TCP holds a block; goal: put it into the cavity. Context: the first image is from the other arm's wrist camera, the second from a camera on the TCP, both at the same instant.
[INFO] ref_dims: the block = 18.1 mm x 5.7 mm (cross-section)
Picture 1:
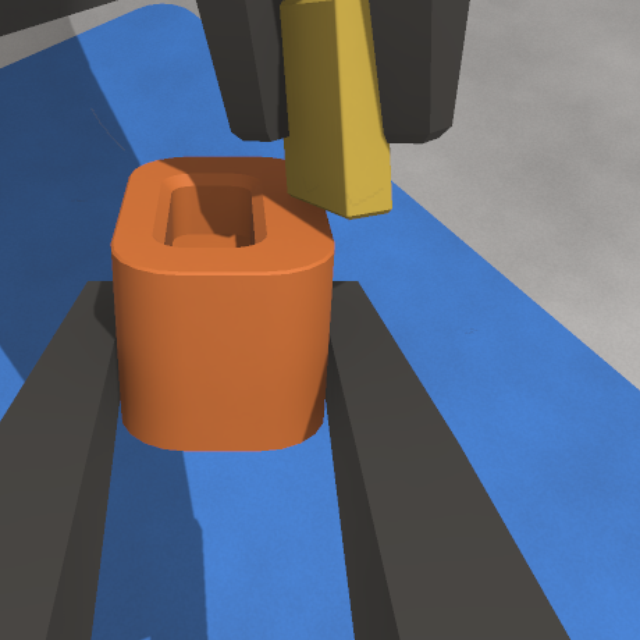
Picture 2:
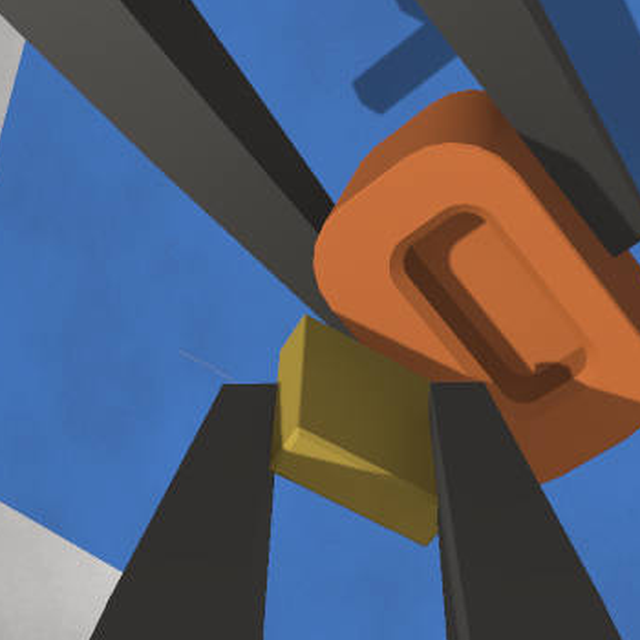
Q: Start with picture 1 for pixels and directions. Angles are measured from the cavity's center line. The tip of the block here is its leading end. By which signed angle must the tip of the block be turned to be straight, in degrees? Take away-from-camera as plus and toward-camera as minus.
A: +9°
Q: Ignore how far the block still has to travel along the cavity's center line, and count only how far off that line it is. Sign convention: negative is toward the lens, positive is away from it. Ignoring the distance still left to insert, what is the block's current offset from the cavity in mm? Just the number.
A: -3.2
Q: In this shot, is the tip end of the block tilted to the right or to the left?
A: It's tilted to the right.
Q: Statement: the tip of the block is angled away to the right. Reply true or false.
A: true
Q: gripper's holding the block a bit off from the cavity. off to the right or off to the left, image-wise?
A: to the right
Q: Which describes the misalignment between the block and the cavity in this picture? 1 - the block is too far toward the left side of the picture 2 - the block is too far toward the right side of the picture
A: 2
